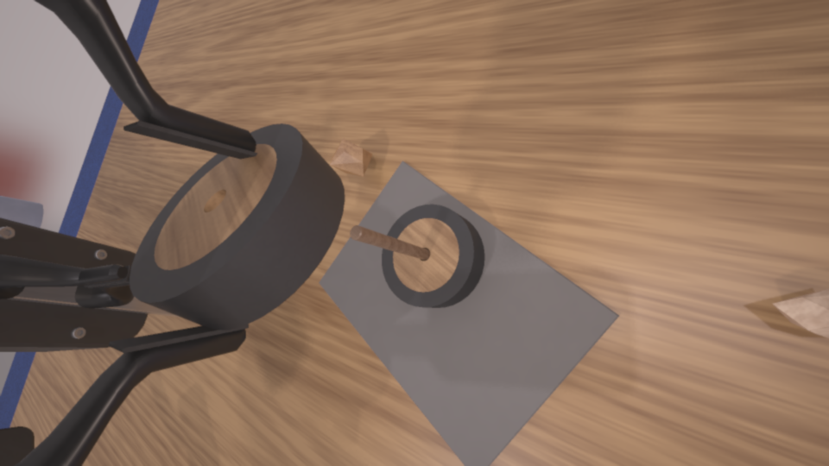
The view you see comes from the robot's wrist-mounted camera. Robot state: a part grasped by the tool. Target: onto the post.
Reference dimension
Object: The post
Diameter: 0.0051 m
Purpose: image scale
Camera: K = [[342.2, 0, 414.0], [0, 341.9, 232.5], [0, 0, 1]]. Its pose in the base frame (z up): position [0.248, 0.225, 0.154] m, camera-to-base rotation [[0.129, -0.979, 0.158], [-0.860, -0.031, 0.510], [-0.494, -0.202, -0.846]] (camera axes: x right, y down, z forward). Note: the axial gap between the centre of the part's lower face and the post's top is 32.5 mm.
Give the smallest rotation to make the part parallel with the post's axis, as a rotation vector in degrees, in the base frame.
[2, -21, 0]
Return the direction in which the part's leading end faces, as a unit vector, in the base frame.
[-0.37, -0.04, -0.93]
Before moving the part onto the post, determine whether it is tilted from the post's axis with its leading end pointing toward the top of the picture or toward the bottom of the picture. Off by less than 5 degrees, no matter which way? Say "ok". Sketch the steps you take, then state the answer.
Leading end at x=267, y=238
10 mm back along its center line: x=235, y=215
If it were straight, that would be at x=229, y=230
The difference has a component of 15.7 px toward the top of the picture
At about 4.43 px/mm, that's 15.7 / 4.43 = 3.5 mm
Its tail end leans asin(3.5 / 10) = 20° that way, so its leading end points toward the bottom of the picture
Final answer: Down
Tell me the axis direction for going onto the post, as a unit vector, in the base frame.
[0.00, 0.00, -1.00]
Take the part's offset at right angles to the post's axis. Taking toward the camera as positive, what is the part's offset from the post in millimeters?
1.7 mm
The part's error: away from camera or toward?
Toward the camera.
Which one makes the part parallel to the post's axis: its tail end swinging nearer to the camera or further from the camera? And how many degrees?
6 degrees nearer
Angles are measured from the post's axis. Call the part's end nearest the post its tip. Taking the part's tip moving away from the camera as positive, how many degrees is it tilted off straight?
-6°
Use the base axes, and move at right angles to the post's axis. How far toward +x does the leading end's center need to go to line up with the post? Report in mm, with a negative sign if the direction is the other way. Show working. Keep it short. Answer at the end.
Move toward the bottom of the picture ≈ -8.2 mm, along [-0.99, 0.15, 0.00]
Move further from the camera ≈ 1.7 mm, along [0.15, 0.99, 0.00]
x: -8.2 × -0.99 + 1.7 × 0.15 = 8.4 mm
Final answer: +8.4
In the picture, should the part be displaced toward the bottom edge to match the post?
No
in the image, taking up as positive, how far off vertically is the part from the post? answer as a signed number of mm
-8.2 mm
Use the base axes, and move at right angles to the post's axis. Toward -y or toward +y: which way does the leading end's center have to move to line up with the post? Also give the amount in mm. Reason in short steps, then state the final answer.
Move toward the bottom of the picture ≈ -8.2 mm, along [-0.99, 0.15, 0.00]
Move further from the camera ≈ 1.7 mm, along [0.15, 0.99, 0.00]
y: -8.2 × 0.15 + 1.7 × 0.99 = 0.5 mm
Final answer: 0.5 mm +y
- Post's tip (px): x=355, y=232
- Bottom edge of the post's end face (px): x=353, y=238
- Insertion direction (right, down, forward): [0.49, 0.20, 0.85]
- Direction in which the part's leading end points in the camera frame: [0.45, 0.55, 0.71]
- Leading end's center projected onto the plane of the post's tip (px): x=352, y=257
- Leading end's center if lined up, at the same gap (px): x=273, y=206
